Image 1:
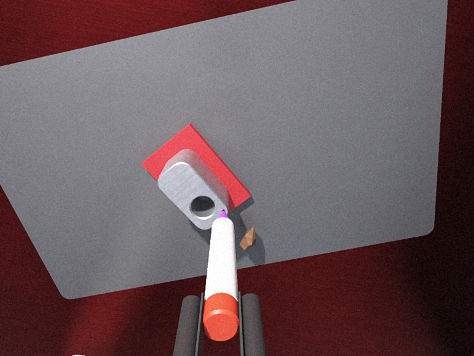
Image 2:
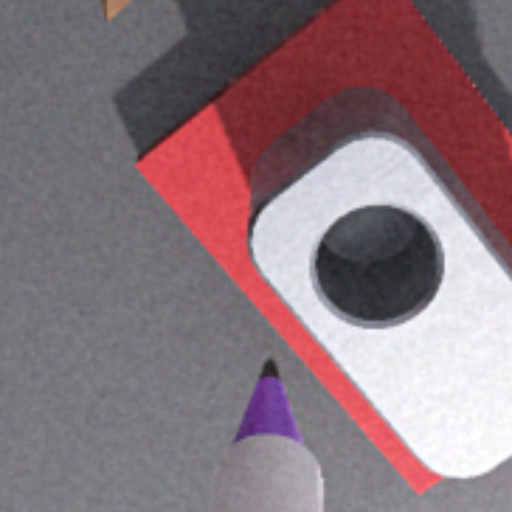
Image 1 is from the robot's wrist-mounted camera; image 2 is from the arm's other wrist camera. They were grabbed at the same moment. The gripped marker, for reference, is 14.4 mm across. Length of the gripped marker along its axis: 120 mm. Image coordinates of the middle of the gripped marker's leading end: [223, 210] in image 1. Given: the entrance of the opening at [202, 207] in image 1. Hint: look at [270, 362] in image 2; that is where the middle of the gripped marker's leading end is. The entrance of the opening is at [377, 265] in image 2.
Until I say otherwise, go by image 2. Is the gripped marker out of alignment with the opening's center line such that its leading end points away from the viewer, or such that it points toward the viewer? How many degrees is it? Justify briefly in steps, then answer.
If it were straight, the gripped marker would be seen about 22° from end-on
It's seen about 30° from end-on
Its rear end leans 30 - 22 = 8° away from the viewer, so its leading end points toward the viewer
Final answer: 8 deg toward

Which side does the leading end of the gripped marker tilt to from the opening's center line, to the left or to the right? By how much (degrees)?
1 deg right

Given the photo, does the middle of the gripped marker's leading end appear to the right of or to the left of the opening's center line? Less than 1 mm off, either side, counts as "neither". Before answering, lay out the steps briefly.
Leading end at [270, 362], opening at [377, 265]
Gap along the axis ≈ 20.4 mm
Pushed straight in, it lands at [271, 315]
Its miss has a component of 109.3 px to the left
Scale that way ≈ 6.1 px/mm
Offset = 109.3 / 6.1 = 17.9 mm
Final answer: left

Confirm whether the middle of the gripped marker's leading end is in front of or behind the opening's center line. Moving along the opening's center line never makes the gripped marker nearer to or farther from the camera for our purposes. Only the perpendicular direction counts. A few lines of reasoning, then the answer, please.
Image 2: leading end at [270, 362], opening at [377, 265]
Image 1: leading end at [223, 210], opening at [202, 207]
Let g be the gap along the axis, d the offset away from image 2's camera, and s the offset to the right in image 2
s ≈ -17.9 mm
In image 2 it looks 11.5 mm out along the axis: 0.32 g + 0.94 d + 0.11 s = 11.5
In image 1 it looks -0.3 mm out along the axis: 0.48 g - 0.85 d + 0.21 s = -0.3
Solving: g = 20.3 mm, d = 7.4 mm
Final answer: behind

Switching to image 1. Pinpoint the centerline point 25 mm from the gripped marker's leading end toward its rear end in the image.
[223, 223]

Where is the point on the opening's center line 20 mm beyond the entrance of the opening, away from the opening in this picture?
[200, 220]

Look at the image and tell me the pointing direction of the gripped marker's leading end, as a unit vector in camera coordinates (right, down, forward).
[-0.03, -0.27, 0.96]

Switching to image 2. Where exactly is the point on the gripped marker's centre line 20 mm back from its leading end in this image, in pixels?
[268, 433]

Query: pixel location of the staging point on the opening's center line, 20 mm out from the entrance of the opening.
[384, 308]

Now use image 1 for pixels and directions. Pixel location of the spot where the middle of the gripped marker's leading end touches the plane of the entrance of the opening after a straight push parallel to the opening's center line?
[223, 197]
